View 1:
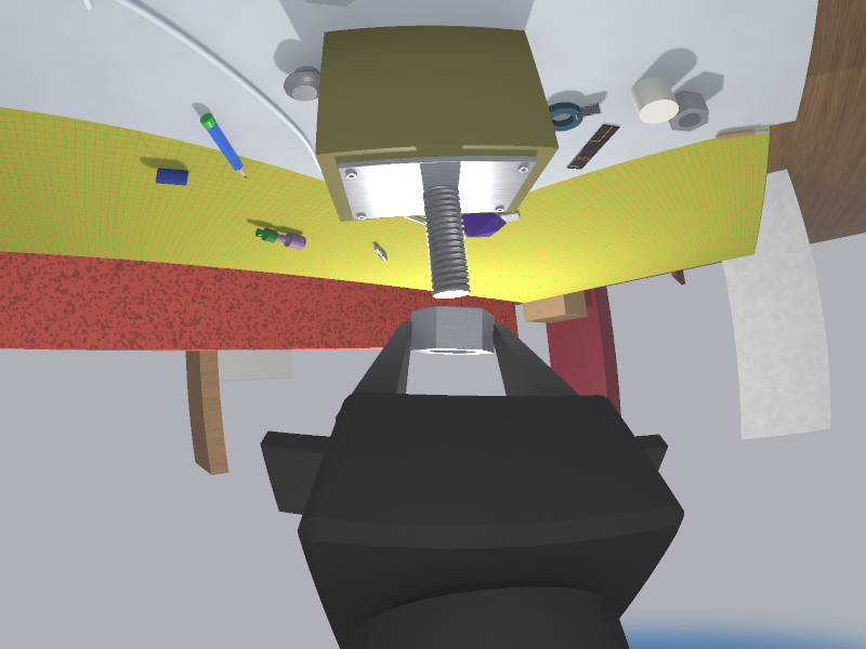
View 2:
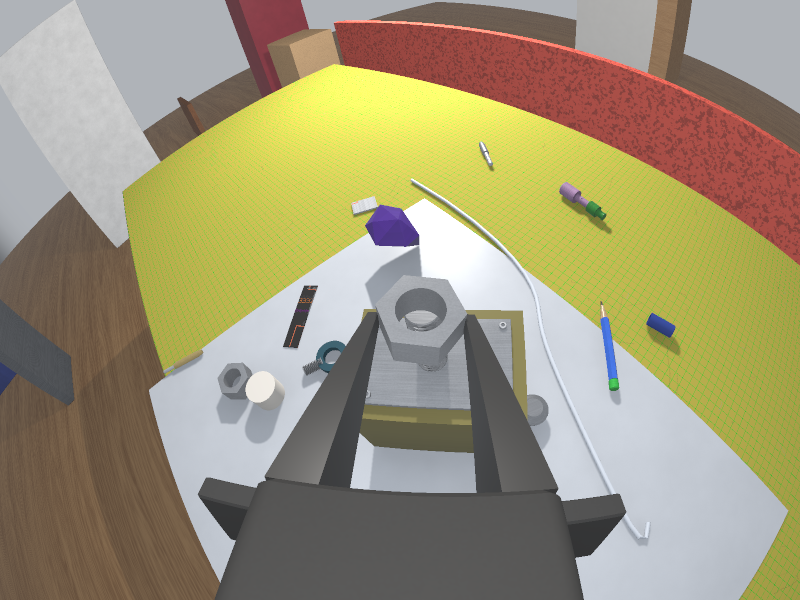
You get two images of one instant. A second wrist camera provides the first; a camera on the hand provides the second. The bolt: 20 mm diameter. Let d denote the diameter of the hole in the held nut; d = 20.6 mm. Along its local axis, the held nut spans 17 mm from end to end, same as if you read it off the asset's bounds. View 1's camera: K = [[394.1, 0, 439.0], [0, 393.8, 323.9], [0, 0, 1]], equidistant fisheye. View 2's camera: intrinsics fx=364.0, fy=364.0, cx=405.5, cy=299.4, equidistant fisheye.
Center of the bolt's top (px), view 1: [451, 294]
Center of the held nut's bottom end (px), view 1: [453, 313]
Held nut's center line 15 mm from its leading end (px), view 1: [452, 347]
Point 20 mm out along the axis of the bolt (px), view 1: [455, 334]
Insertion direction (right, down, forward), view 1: [-0.09, -0.99, 0.12]
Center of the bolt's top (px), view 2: [422, 308]
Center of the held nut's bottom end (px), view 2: [420, 330]
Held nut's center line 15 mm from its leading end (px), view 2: [420, 311]
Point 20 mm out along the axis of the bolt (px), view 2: [416, 283]
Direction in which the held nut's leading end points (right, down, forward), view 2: [0.03, 0.56, 0.83]
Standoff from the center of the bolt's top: 0.0122 m
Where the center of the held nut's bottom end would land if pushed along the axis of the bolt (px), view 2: [423, 343]
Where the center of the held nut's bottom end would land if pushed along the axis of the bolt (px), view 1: [450, 286]

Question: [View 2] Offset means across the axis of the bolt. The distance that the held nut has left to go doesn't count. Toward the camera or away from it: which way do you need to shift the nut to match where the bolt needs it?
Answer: Away

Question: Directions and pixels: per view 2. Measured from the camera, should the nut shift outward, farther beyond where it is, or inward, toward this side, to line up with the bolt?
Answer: Outward

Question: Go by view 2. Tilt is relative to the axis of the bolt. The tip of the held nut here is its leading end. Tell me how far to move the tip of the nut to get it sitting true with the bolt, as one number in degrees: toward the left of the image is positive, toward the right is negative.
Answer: -7°

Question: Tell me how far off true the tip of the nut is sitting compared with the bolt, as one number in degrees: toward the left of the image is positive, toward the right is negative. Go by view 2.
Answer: 7°
